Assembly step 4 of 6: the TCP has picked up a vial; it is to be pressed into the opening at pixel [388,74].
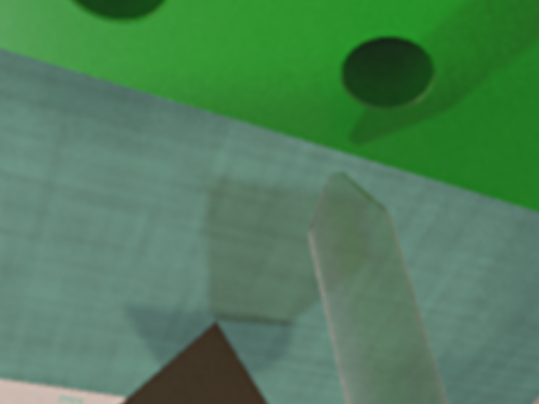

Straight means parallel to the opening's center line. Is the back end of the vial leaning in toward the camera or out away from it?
toward
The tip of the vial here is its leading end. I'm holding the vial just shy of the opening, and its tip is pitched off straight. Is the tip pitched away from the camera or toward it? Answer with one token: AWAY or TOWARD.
AWAY
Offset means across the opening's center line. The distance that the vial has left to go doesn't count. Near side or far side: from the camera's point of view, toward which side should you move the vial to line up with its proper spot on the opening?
Near side
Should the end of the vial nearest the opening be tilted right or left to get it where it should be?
right
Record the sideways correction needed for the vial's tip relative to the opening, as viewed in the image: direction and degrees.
Right, 9.3°
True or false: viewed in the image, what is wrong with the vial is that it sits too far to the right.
False
